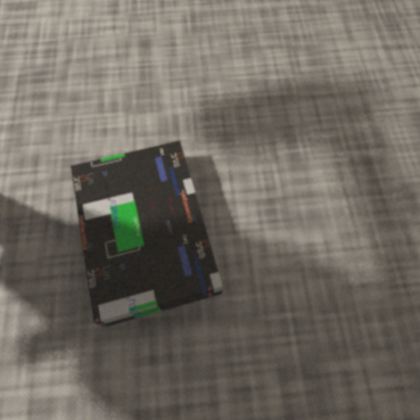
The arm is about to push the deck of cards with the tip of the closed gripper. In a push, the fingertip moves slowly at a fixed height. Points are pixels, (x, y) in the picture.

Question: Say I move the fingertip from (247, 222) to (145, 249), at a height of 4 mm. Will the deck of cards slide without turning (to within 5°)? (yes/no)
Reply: no
